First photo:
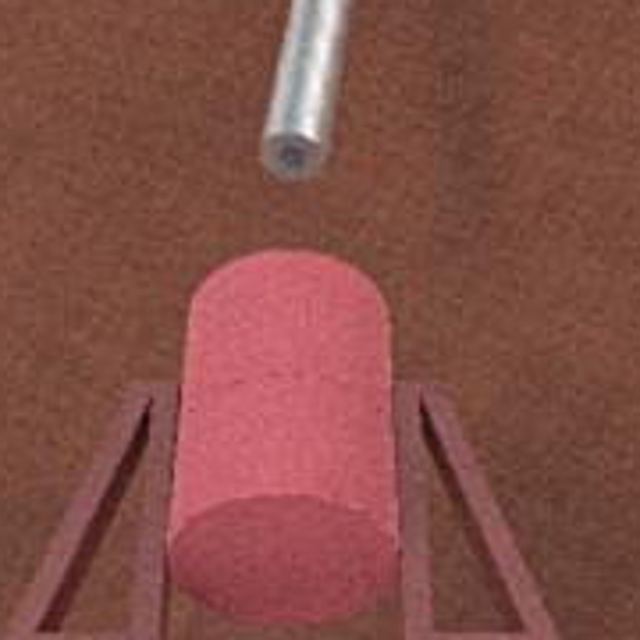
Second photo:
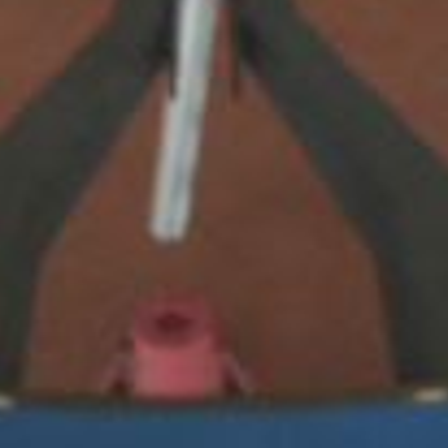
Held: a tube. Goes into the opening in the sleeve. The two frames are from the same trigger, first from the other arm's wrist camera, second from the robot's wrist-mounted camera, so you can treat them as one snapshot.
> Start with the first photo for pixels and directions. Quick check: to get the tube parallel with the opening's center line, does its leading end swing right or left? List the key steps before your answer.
Leading end at (292, 157)
20 mm back along its center line: (316, 33)
If it were straight, that would be at (295, 43)
The difference has a component of 21.1 px right
At about 8.89 px/mm, that's 21.1 / 8.89 = 2.4 mm
Its back end leans asin(2.4 / 20) = 7° that way, so its leading end points left
So: Right

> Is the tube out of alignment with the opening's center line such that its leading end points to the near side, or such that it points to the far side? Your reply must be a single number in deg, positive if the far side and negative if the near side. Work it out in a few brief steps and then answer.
Leading end at (292, 157)
20 mm back along its center line: (316, 33)
If it were straight, that would be at (295, 43)
The difference has a component of 12.2 px to the near side
At about 7.37 px/mm, that's 12.2 / 7.37 = 1.7 mm
Its back end leans asin(1.7 / 20) = 5° that way, so its leading end points to the far side
So: +5

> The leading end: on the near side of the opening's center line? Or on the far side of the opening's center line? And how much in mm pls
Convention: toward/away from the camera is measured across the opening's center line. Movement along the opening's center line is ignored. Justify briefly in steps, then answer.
The first photo: leading end at (292, 157), opening at (288, 321)
The second photo: leading end at (167, 227), opening at (172, 320)
Let g be the gap along the axis, d the offset away from the first photo's camera, and s the offset to the right in the first photo
s ≈ 0.0 mm
In the first photo it looks 16.7 mm out along the axis: 0.73 g - 0.69 d = 16.7
In the second photo it looks 19.8 mm out along the axis: 0.65 g + 0.76 d - 0.02 s = 19.8
Solving: g = 26.3 mm, d = 3.6 mm
So: Far side, 3.6 mm
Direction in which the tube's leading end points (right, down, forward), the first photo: [-0.12, 0.72, -0.68]
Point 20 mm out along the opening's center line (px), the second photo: (168, 260)
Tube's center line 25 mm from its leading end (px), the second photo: (179, 142)
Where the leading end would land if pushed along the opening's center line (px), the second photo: (171, 308)
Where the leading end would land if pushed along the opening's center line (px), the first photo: (288, 349)

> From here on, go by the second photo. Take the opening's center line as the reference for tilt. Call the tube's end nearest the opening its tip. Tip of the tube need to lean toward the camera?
Yes
